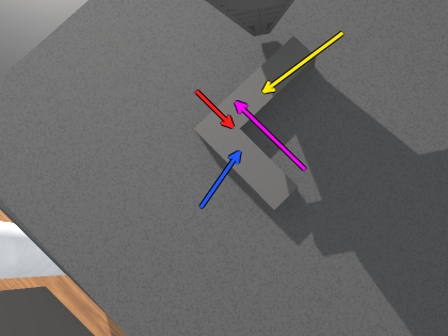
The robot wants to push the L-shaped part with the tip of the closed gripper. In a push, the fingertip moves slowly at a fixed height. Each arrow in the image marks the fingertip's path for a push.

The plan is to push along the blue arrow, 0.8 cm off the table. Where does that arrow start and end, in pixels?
From (201, 206) to (238, 152)

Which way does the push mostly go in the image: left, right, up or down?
up

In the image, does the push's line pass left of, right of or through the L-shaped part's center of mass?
Through it

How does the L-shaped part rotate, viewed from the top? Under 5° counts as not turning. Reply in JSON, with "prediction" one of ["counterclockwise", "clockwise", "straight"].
{"prediction": "straight"}
